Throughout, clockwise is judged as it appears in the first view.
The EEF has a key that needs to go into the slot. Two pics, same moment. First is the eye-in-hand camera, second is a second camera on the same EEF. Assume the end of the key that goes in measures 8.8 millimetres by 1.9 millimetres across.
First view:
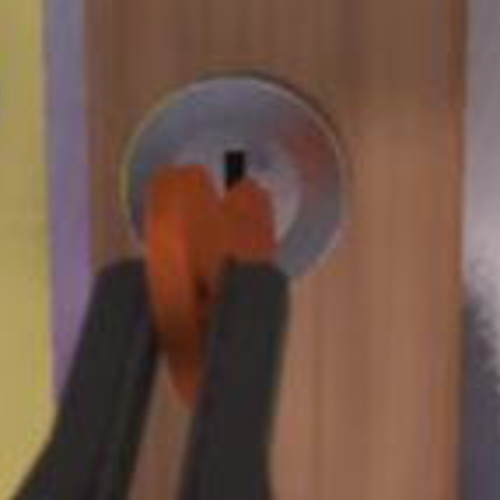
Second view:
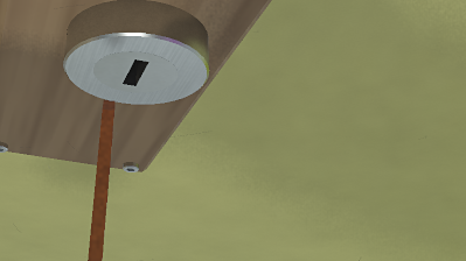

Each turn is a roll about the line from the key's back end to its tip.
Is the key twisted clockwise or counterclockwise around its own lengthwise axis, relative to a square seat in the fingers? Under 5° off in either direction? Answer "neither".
counterclockwise
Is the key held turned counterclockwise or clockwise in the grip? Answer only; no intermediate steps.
counterclockwise
